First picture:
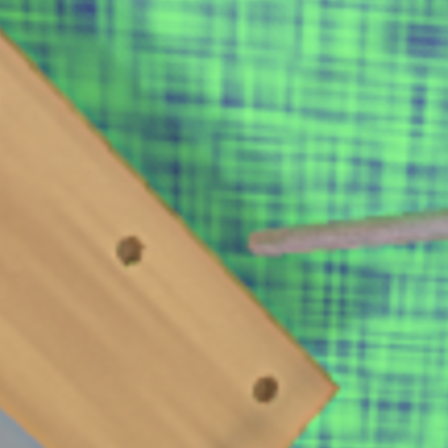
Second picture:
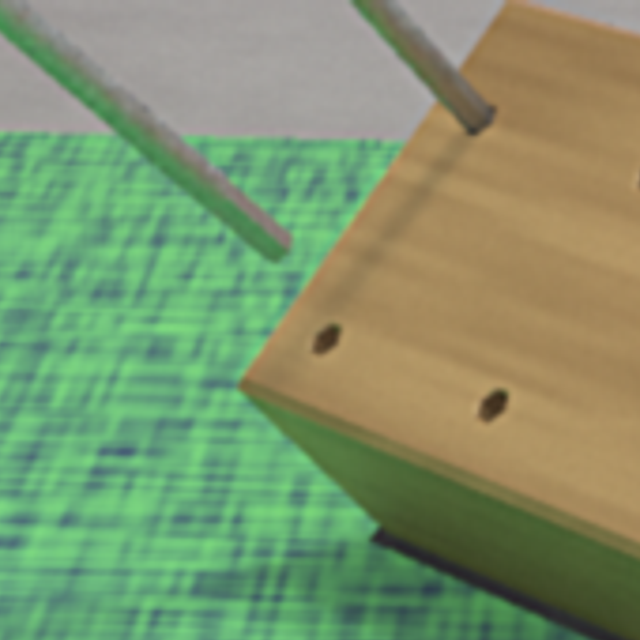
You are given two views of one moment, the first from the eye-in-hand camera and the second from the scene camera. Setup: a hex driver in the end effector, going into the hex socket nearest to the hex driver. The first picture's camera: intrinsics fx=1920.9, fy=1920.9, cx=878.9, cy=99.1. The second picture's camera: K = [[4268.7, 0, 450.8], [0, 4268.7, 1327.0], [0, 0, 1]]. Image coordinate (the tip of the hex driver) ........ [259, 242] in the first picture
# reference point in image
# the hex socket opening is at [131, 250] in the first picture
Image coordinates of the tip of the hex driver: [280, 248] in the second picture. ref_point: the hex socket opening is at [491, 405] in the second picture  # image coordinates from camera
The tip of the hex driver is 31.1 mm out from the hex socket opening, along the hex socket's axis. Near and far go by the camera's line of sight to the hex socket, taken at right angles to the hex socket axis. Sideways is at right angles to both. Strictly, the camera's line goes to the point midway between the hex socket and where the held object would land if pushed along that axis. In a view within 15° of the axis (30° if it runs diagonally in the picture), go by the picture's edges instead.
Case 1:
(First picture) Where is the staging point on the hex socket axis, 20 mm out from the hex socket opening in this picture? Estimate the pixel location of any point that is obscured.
[196, 259]
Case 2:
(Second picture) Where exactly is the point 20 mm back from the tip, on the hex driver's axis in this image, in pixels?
[146, 133]
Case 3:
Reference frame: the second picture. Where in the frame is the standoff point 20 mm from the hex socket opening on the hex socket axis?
[374, 285]
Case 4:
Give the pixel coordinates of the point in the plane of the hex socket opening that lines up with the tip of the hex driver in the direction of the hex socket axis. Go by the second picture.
[467, 437]
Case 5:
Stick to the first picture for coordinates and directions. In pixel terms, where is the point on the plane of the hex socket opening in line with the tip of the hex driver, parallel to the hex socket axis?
[153, 231]
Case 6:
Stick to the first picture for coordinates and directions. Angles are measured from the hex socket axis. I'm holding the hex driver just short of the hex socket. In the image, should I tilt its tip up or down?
Up
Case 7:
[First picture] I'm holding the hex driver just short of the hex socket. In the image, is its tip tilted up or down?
Down
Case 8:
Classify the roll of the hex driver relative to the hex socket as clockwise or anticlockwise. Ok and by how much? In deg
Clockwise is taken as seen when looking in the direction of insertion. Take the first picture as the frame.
Unclear from this view: probably between 8° clockwise and 23° anticlockwise. I'd look again from closer, or from another side.
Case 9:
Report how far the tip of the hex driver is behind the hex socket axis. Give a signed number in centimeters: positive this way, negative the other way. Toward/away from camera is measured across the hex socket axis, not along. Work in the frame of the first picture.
0.26
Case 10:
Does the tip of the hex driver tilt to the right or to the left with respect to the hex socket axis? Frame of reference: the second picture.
right
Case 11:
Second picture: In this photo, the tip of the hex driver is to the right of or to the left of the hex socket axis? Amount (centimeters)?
0.39 cm left
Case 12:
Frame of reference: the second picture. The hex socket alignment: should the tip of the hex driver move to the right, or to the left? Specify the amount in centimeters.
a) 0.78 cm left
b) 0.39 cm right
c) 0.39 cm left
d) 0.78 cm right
b
